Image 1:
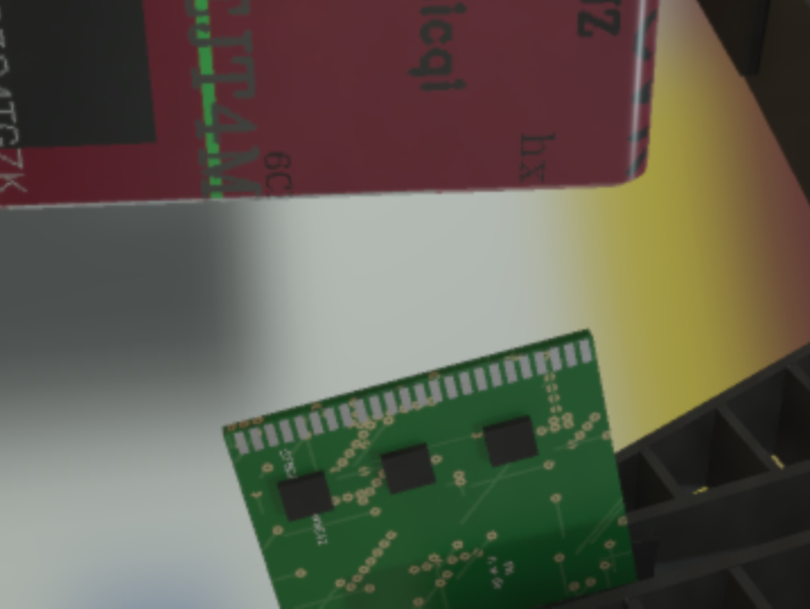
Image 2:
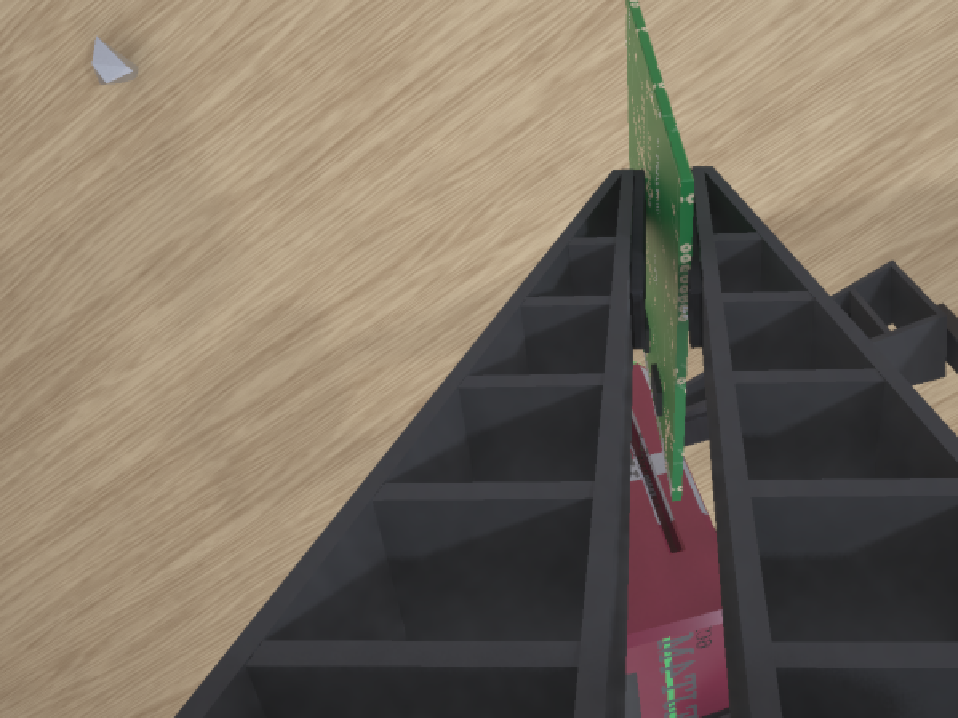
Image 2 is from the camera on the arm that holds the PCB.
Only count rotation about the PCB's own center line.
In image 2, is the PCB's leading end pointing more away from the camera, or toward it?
Away
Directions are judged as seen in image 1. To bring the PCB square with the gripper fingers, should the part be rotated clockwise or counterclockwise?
Counterclockwise
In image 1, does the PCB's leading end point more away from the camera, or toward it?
Toward
